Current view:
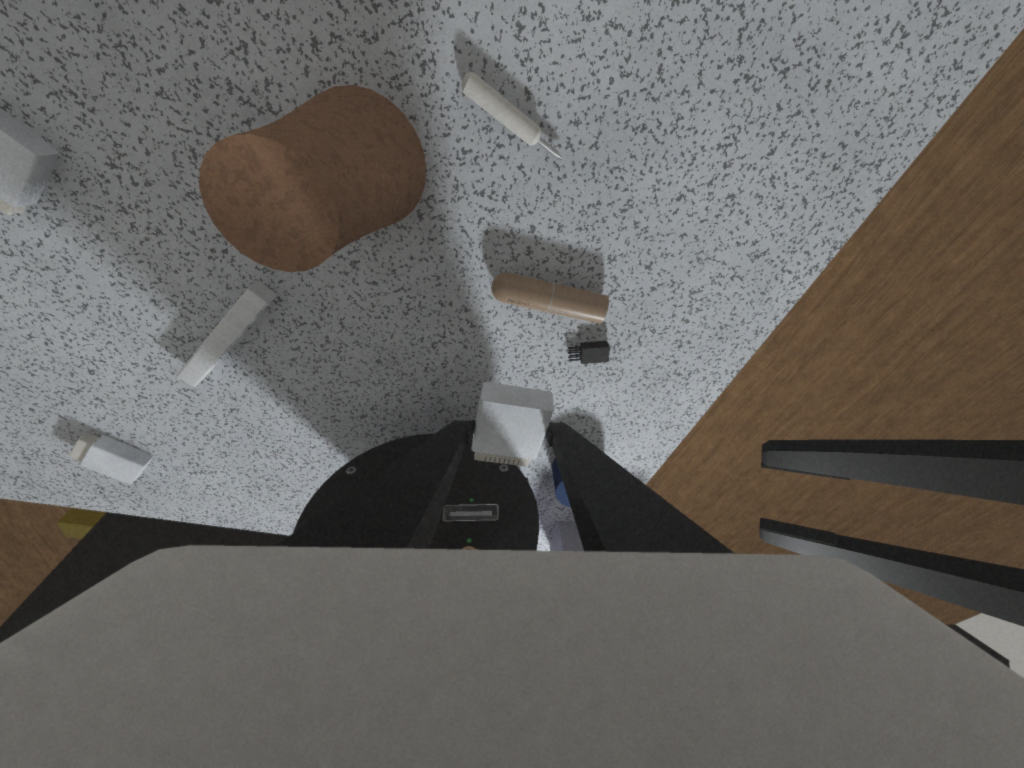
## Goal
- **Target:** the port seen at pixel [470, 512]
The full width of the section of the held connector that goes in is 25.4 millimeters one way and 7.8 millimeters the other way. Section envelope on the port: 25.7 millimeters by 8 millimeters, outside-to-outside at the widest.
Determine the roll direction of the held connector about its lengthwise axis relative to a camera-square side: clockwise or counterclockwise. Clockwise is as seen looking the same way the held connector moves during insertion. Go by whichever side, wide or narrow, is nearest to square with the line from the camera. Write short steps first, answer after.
Across its tip, its midline runs from x=474, y=453 to x=527, y=460
Square to the camera, that would run from x=475, y=449 to x=527, y=464
So it's rolled about 10° counterclockwise
=> Counterclockwise
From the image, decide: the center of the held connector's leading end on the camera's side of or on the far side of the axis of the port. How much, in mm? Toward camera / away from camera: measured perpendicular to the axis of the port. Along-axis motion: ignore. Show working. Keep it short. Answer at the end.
Tip at x=501, y=456, port at x=470, y=512
Gap along the axis ≈ 24.5 mm
Pushed straight in, it lands at x=501, y=489
Its miss has a component of 21.4 px away from the camera
Scale that way ≈ 1.71 px/mm
Offset = 21.4 / 1.71 = 12.5 mm
=> Far side, 12.5 mm
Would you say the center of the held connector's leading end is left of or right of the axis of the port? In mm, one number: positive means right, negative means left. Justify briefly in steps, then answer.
Tip at x=501, y=456, port at x=470, y=512
Gap along the axis ≈ 24.5 mm
Pushed straight in, it lands at x=501, y=489
Its miss has a component of 31.0 px right
Scale that way ≈ 2.02 px/mm
Offset = 31.0 / 2.02 = 15.3 mm
=> 15.3
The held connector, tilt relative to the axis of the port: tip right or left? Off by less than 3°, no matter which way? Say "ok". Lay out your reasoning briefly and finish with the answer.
Tip at x=501, y=456
30 mm back along its center line: x=513, y=413
If it were straight, that would be at x=501, y=408
The difference has a component of 11.0 px right
At about 2.36 px/mm, that's 11.0 / 2.36 = 4.7 mm
Its rear end leans asin(4.7 / 30) = 9° that way, so its tip points left
=> Left
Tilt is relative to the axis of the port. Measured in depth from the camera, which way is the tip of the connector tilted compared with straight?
Away from the camera
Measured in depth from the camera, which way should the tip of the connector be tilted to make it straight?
Toward the camera
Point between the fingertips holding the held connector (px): x=509, y=425
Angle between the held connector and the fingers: 57°
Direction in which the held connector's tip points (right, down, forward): [-0.19, 0.73, 0.66]
